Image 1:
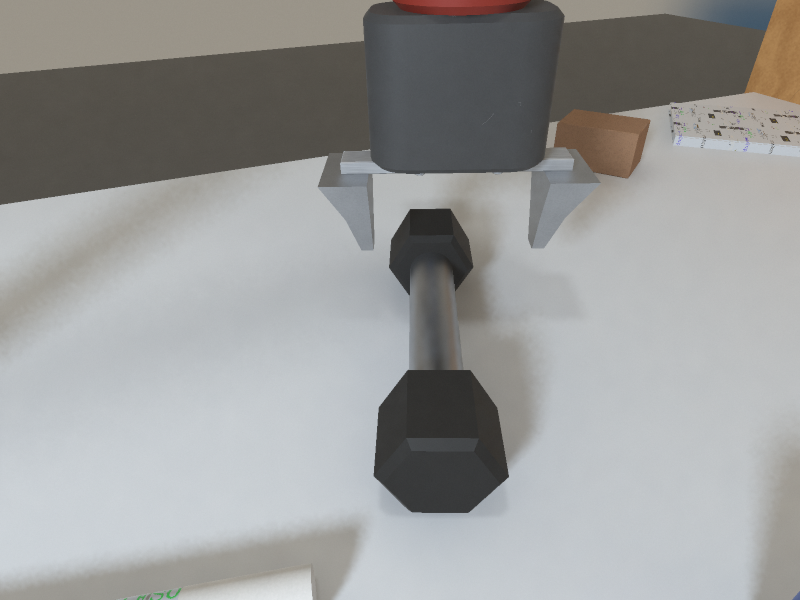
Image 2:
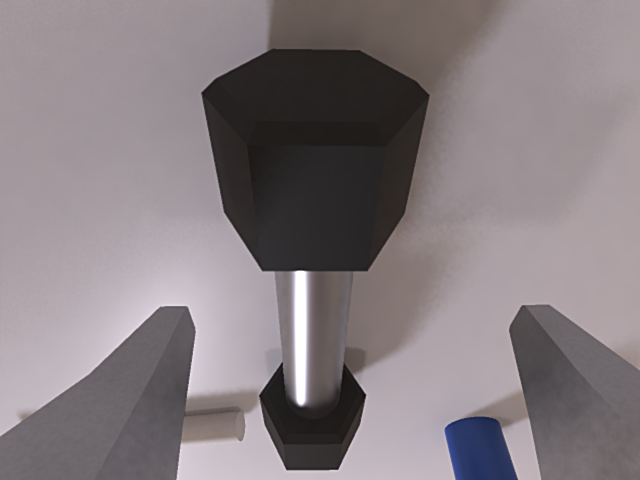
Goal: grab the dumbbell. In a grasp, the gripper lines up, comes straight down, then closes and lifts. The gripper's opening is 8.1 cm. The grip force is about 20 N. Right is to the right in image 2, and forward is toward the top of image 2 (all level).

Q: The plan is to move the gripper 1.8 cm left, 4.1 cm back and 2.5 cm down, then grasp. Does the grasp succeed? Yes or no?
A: Yes

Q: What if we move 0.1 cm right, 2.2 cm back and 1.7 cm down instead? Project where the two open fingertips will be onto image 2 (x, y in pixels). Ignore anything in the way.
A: (222, 316) and (477, 314)

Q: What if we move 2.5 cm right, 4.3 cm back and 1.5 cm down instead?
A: (298, 354) and (528, 353)

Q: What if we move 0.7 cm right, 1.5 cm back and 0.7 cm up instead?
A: (223, 373) and (531, 371)

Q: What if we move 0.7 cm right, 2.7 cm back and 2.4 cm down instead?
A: (246, 304) and (483, 303)
